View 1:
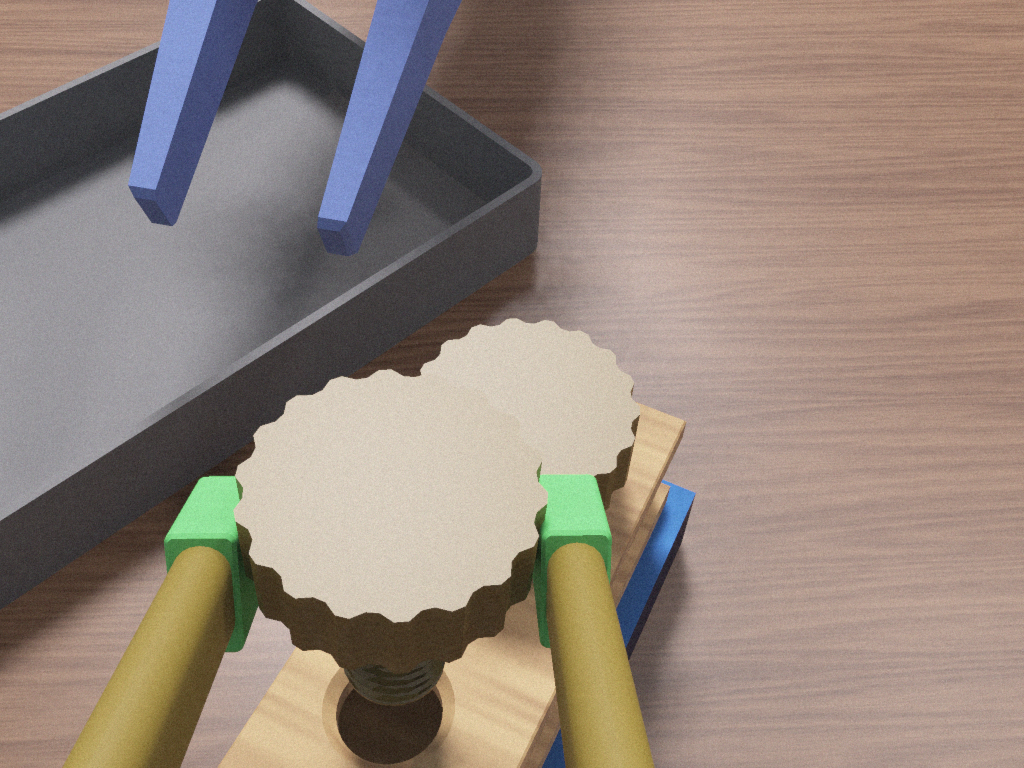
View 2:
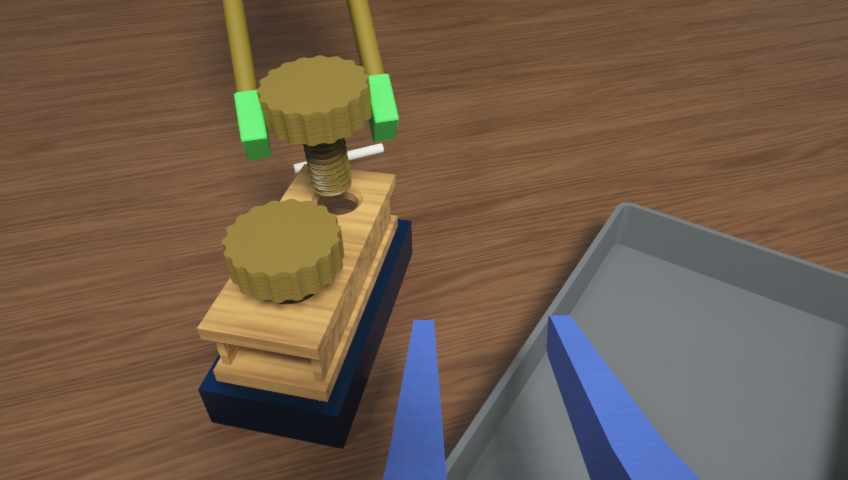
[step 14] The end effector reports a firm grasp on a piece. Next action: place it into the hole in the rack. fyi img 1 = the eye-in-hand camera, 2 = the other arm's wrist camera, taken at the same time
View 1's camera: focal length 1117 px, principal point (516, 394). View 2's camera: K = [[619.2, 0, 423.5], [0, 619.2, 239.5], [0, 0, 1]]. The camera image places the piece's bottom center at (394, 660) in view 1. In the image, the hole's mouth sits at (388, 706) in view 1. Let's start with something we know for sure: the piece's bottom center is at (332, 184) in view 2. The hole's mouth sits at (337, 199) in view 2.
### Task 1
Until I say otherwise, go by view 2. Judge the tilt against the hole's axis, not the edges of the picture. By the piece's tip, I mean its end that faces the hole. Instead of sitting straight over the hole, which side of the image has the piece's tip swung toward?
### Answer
Right
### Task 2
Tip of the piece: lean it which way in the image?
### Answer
Left
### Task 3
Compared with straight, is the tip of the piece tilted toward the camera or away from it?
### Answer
The tip is tilted 4° away from the camera.
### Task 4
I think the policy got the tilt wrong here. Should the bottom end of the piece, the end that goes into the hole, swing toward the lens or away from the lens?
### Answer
toward
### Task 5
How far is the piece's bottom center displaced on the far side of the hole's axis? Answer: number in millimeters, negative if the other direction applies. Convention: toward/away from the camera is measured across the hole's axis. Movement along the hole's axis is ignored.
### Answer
-3
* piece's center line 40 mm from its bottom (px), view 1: (392, 507)
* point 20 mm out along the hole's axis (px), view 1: (380, 651)
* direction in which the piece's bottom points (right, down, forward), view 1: [-0.08, 0.66, 0.75]
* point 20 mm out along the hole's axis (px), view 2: (331, 158)
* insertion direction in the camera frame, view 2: [0.01, 0.75, 0.66]
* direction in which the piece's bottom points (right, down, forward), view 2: [0.04, 0.71, 0.71]
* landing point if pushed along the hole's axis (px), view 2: (334, 204)
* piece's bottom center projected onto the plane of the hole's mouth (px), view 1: (398, 687)
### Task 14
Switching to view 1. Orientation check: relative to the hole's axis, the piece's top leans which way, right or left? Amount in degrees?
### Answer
right, 3°
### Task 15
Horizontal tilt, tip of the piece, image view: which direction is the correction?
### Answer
Right
